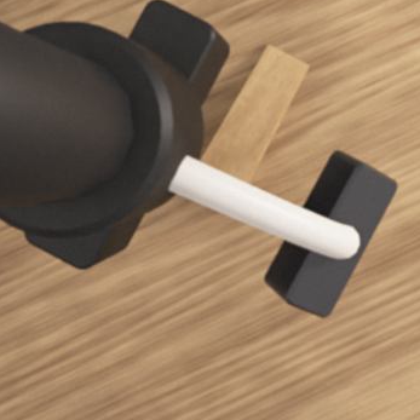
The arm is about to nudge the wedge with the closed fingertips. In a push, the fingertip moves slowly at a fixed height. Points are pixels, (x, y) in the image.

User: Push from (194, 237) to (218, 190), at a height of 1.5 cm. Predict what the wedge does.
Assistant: It slides along with almost no turn.
